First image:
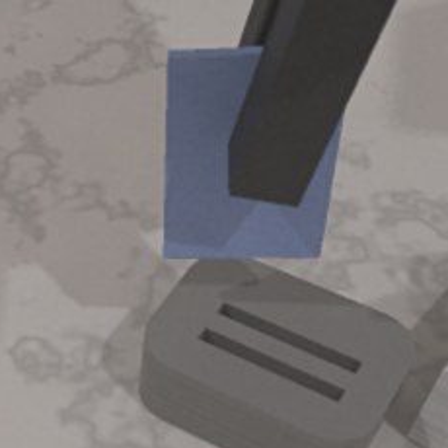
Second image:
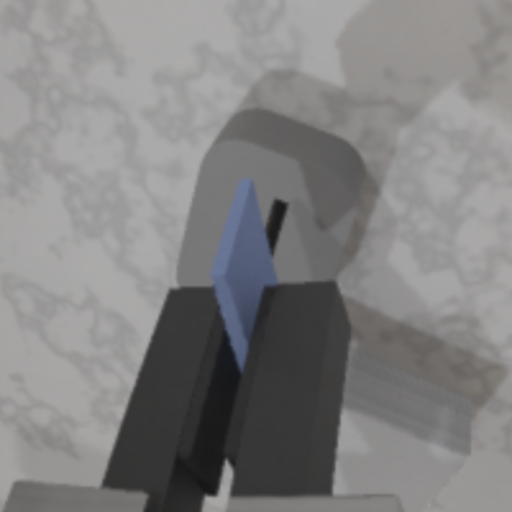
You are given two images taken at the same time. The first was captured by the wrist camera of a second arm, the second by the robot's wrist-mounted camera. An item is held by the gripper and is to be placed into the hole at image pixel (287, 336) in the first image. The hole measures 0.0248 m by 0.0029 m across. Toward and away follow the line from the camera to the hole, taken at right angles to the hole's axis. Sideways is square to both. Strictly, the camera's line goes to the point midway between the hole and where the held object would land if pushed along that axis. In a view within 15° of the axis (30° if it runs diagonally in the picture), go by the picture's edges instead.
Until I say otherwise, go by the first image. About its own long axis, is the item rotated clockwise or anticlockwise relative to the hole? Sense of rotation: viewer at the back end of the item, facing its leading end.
Anticlockwise
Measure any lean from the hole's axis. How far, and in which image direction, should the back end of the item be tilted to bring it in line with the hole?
6.2° to the right
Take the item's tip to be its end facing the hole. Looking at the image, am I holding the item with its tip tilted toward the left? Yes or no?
No
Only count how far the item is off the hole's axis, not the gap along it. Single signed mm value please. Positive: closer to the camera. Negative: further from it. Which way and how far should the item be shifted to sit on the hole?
2.7
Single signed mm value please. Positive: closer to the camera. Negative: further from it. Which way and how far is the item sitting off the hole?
-2.7
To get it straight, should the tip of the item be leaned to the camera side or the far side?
Lean it 8.1° to the far side.
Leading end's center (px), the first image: x=240, y=255
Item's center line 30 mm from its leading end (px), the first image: x=258, y=64
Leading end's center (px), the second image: x=262, y=244
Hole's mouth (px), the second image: x=265, y=254
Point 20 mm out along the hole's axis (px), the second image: x=239, y=318
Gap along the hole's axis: 12.8 mm
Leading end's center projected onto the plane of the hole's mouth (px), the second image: x=278, y=207
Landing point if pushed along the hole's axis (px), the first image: x=227, y=311
